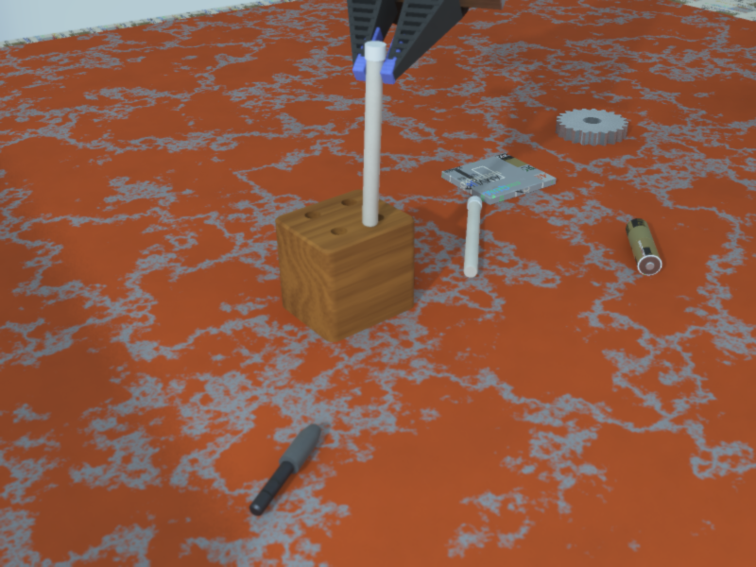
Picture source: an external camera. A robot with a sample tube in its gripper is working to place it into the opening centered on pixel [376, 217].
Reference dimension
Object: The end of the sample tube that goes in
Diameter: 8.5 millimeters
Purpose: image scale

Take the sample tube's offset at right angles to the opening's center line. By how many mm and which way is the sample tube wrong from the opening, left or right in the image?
3.4 mm left

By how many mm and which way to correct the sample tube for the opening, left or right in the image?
3.4 mm right

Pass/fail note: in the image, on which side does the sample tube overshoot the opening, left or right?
Left

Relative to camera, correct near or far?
Far

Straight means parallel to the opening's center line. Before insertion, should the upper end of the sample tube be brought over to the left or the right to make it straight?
left

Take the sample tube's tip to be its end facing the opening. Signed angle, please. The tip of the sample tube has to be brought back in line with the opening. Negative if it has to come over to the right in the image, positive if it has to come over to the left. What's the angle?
-3°
